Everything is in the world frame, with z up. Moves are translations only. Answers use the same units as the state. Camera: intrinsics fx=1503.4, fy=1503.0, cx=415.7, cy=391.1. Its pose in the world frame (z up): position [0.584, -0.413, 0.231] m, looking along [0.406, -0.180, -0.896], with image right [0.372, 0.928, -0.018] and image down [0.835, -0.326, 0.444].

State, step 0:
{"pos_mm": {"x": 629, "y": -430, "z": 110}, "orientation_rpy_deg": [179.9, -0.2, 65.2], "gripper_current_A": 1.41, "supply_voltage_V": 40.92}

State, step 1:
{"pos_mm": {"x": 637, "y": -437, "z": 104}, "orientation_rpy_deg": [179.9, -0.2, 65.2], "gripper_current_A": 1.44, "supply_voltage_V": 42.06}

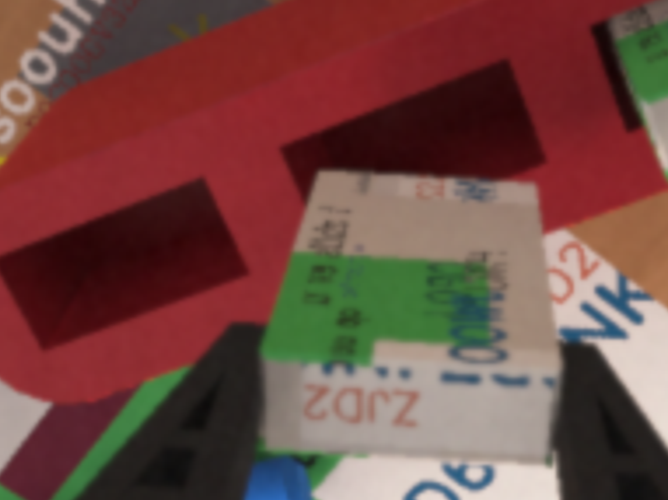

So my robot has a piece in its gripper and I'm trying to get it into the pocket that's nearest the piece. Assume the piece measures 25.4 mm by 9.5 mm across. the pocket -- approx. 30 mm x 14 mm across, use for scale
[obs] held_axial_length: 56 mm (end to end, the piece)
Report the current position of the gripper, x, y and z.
{"x": 637, "y": -437, "z": 104}
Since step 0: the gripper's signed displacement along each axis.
{"x": 8, "y": -7, "z": -6}
